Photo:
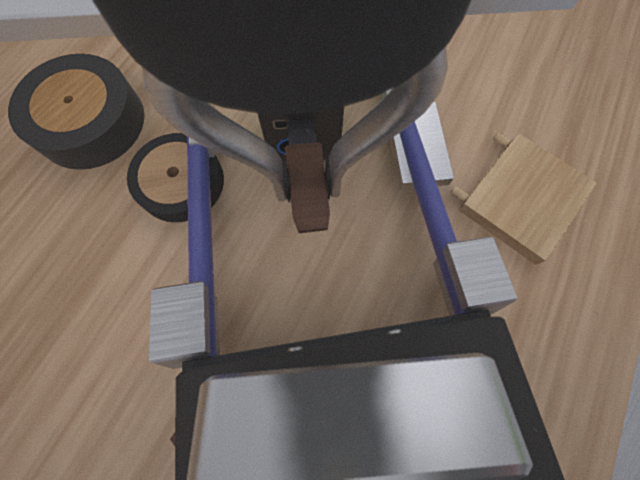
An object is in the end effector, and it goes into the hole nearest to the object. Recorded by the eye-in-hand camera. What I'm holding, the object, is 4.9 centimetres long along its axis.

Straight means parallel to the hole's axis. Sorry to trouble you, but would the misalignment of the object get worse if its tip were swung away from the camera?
No
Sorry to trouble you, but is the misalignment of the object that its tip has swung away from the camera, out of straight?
No
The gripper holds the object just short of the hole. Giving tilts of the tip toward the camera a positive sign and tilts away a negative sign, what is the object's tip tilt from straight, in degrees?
+8°
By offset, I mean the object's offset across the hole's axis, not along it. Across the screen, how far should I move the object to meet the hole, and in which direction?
4.9 mm to the left
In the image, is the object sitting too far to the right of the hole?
Yes
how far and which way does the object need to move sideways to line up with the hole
4.9 mm left
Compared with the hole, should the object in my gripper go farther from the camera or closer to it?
It should go farther from the camera.
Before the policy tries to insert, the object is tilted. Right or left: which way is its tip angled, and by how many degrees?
Left, 3 degrees
